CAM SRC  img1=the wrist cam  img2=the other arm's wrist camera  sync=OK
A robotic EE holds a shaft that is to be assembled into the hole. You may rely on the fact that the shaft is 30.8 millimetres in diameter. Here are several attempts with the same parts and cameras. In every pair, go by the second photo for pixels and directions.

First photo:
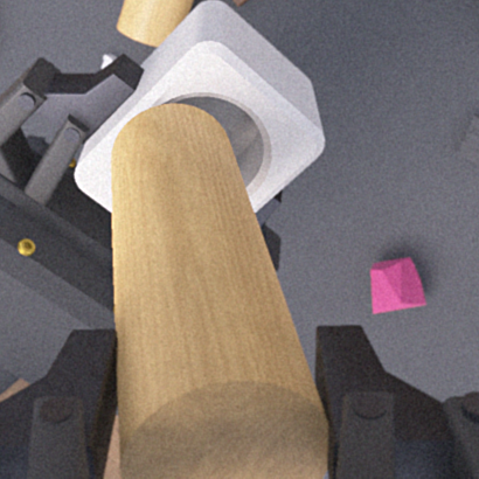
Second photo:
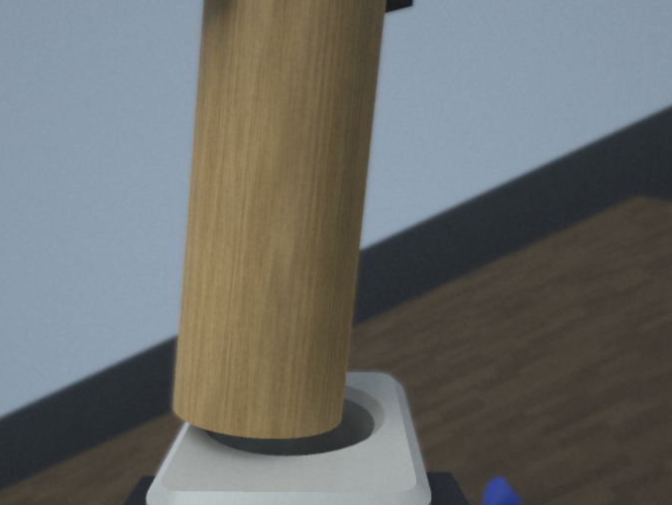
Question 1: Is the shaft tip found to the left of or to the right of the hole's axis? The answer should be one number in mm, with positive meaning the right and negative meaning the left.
-6.6
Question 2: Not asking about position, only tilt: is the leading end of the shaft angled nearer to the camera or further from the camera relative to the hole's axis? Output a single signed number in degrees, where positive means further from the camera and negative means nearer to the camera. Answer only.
-6
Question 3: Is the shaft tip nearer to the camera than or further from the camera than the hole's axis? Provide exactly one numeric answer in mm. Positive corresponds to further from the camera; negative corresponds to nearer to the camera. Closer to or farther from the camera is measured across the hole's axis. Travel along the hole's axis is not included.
-4.7
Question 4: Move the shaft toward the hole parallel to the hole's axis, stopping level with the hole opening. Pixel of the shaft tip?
[258, 424]

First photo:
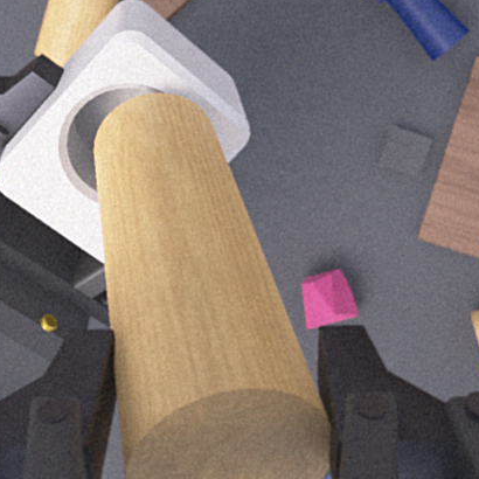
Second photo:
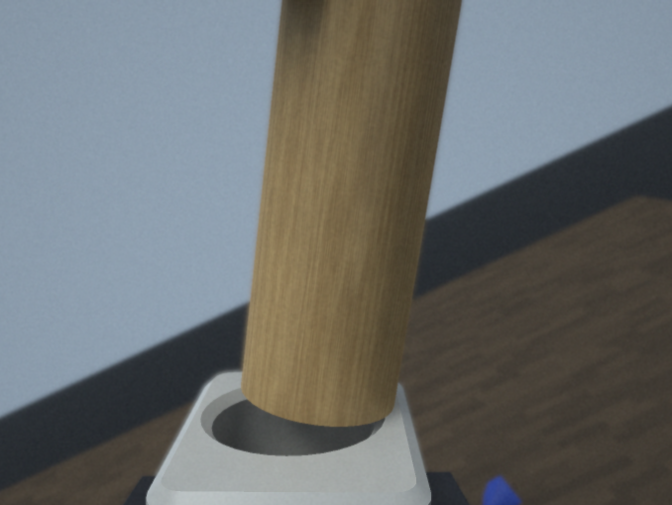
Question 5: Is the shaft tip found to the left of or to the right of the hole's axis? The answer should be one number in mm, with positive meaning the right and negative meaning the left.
4.8
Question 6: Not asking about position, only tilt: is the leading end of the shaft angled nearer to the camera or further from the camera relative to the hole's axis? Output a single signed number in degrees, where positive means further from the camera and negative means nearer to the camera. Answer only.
1
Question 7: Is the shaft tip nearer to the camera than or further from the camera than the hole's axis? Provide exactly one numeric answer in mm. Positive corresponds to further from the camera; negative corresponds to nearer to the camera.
5.0
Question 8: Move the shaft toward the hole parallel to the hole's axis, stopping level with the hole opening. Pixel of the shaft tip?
[317, 402]

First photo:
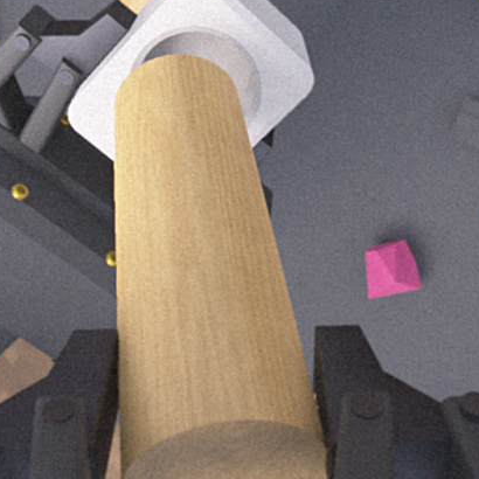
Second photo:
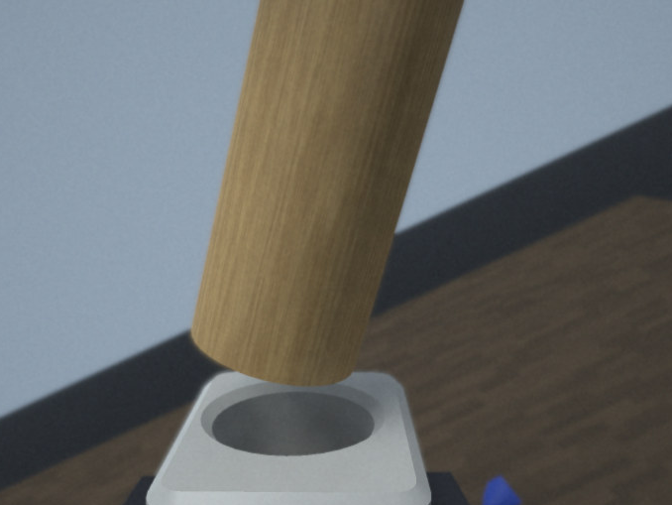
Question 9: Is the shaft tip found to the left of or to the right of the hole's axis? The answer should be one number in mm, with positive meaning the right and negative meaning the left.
-3.4
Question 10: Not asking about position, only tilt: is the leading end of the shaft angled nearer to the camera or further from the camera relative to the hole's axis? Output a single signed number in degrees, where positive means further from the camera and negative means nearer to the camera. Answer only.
6
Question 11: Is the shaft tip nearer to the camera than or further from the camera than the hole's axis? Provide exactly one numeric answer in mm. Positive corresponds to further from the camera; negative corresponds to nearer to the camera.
-1.5
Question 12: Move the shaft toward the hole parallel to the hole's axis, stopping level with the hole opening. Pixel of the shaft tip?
[275, 416]

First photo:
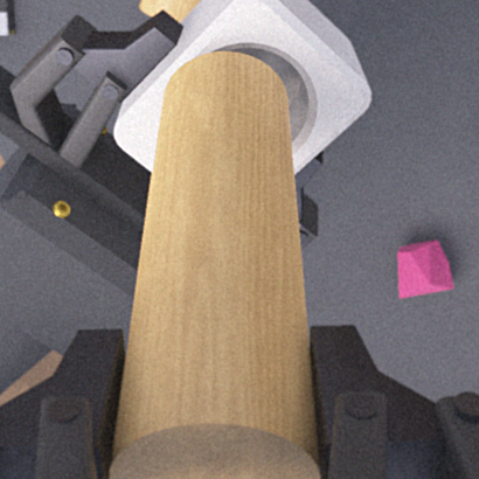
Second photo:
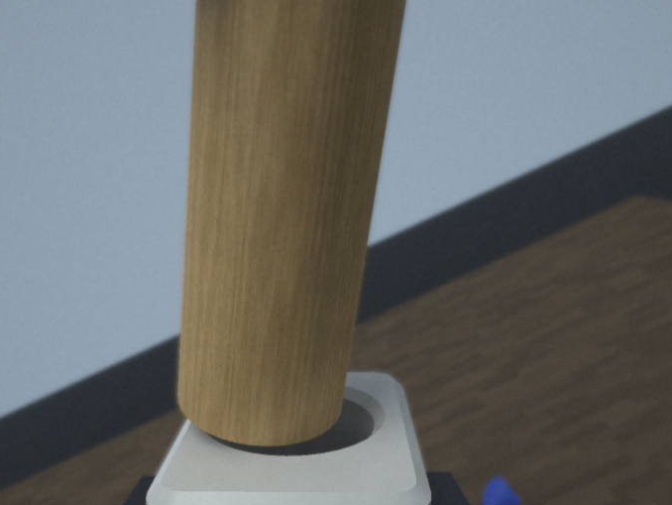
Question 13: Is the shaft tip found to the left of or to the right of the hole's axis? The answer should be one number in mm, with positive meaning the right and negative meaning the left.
-6.1
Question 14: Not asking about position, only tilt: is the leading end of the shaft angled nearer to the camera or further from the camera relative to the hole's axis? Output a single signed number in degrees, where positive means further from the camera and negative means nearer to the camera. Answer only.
10
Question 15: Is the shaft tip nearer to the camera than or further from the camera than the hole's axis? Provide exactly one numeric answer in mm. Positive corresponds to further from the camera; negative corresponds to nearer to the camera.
-1.1
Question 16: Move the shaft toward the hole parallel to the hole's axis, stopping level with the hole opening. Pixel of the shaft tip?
[261, 416]

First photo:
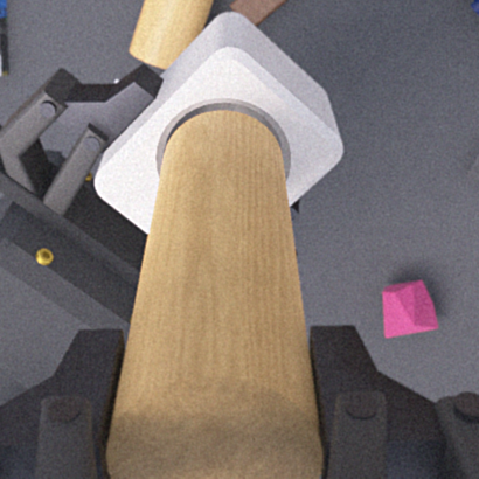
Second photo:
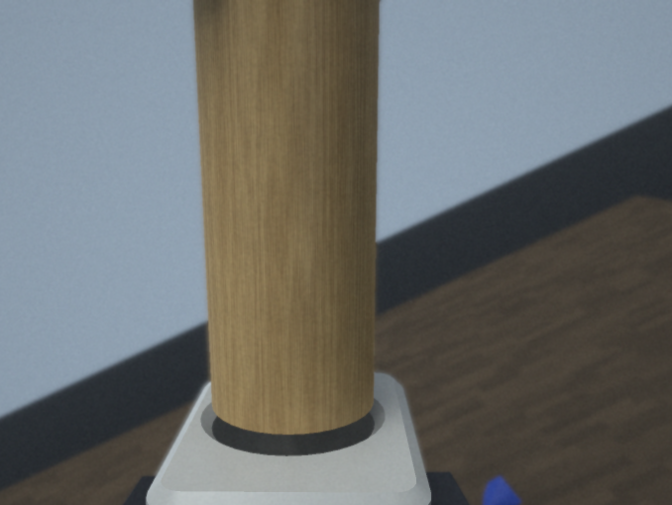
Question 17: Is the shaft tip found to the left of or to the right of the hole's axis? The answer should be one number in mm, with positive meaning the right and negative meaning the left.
0.0
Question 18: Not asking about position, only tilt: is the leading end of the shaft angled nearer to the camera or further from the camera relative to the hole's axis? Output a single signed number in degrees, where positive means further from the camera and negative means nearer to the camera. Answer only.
0
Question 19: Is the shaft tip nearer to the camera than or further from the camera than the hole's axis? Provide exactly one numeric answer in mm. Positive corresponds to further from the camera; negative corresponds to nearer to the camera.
0.0
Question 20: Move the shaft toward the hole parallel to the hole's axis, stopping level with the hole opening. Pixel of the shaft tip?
[293, 412]
